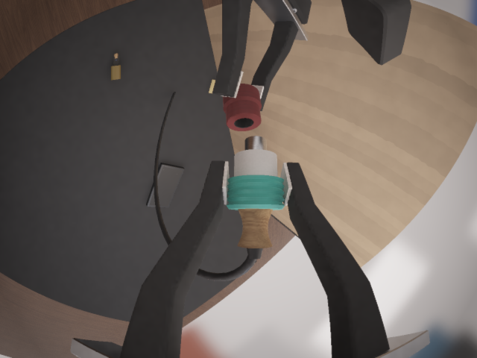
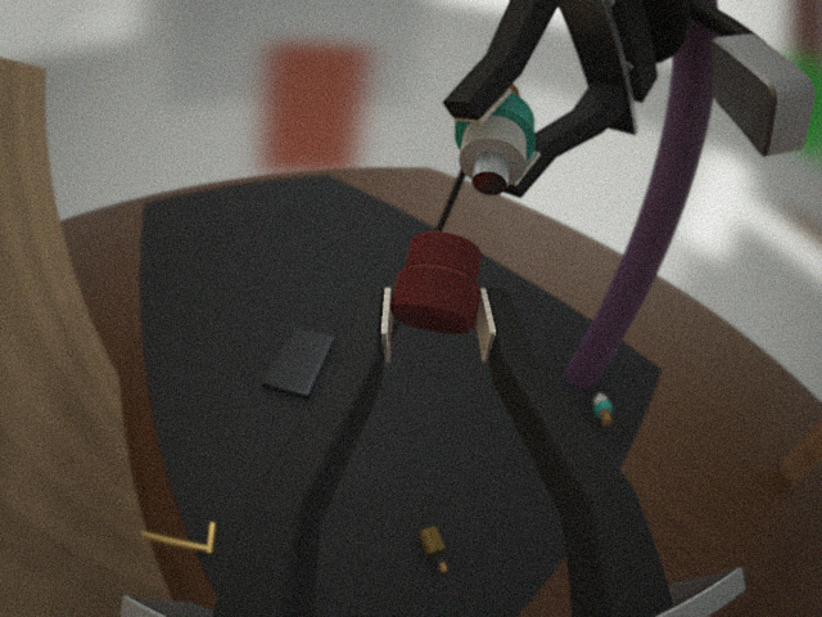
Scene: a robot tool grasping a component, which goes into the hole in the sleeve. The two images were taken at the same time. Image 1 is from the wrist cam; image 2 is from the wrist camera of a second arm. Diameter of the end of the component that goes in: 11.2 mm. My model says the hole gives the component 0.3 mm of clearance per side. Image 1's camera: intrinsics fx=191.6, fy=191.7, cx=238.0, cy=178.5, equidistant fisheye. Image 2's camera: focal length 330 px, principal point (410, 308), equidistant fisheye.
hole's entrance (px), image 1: (243, 123)
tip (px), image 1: (255, 140)
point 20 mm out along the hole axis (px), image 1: (246, 152)
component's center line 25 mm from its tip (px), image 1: (255, 188)
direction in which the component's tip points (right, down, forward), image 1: [0.02, -0.98, 0.20]
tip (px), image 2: (489, 183)
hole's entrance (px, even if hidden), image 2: (446, 248)
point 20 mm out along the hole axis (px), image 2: (456, 195)
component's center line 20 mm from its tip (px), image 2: (494, 142)
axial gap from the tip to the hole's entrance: 19 mm
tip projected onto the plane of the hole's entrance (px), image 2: (481, 238)
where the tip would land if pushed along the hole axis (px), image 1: (251, 110)
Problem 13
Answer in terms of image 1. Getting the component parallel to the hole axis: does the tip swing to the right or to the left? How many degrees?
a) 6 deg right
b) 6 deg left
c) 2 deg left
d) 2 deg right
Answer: b
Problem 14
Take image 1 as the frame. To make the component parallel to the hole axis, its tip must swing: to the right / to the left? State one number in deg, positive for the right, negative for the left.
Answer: -6
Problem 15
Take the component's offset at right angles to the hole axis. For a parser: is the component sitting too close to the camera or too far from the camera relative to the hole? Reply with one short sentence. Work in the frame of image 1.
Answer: It is too close to the camera.
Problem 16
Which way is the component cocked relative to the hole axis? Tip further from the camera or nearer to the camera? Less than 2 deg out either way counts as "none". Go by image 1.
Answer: nearer
